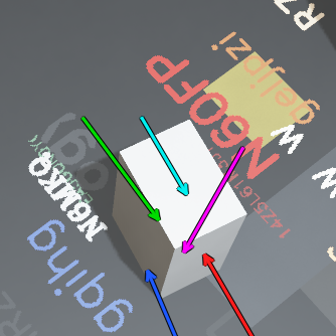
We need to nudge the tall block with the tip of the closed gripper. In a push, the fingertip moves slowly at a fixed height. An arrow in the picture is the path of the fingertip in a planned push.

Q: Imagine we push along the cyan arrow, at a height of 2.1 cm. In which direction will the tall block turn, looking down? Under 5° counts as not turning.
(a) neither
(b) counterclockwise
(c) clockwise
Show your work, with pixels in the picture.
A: The push goes from [141, 117] to [186, 193].
In the picture, it goes mostly down.
The center of mass is at [173, 214]. Projected to the push's height, it's at [169, 227].
The push's line passes right of the center of mass.
Pushing down, right of the center of mass, turns it clockwise.
Answer: c
